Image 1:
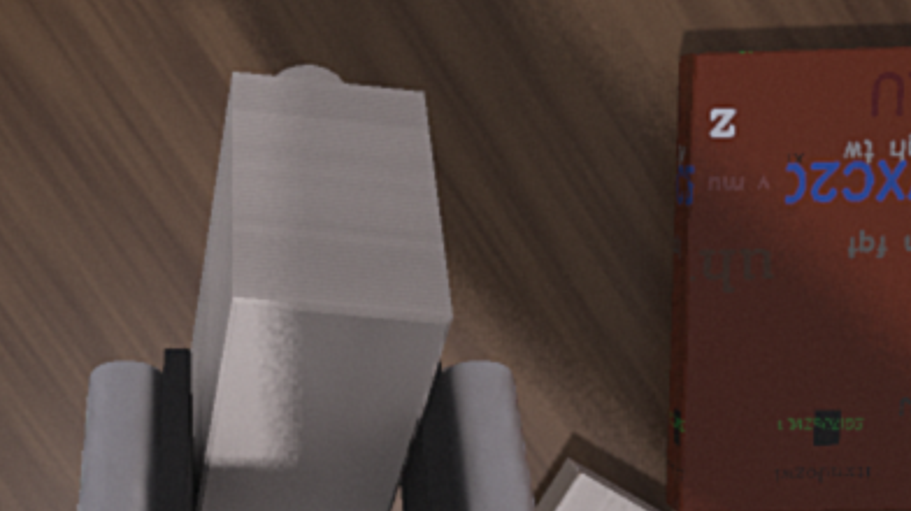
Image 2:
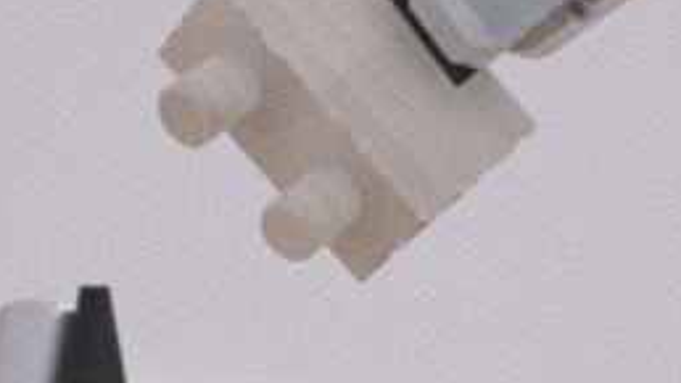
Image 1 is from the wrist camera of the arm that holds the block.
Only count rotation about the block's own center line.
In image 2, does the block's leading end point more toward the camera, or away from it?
toward
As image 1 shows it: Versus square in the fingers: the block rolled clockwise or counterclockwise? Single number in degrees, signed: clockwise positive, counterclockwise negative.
7
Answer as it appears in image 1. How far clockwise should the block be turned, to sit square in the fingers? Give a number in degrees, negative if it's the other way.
-7
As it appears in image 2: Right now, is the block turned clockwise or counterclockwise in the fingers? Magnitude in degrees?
counterclockwise, 7°
